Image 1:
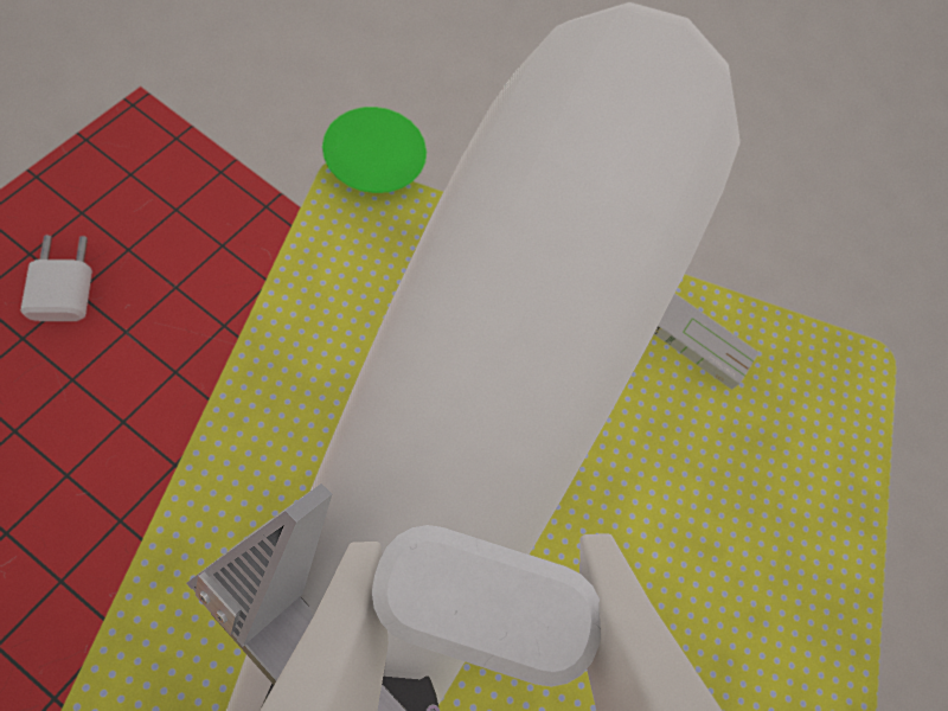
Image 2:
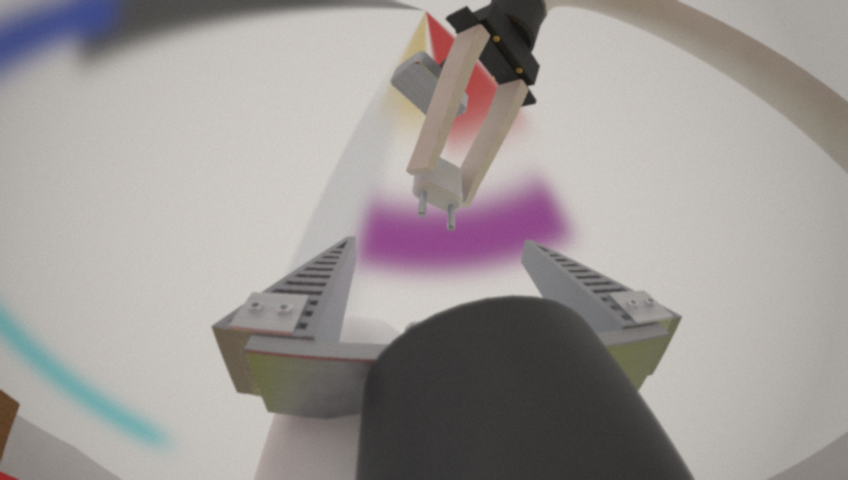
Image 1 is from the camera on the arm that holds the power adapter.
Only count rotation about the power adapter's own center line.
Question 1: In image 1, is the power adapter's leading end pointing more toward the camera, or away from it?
Away
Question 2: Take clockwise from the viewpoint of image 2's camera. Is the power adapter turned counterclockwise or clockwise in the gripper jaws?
Counterclockwise
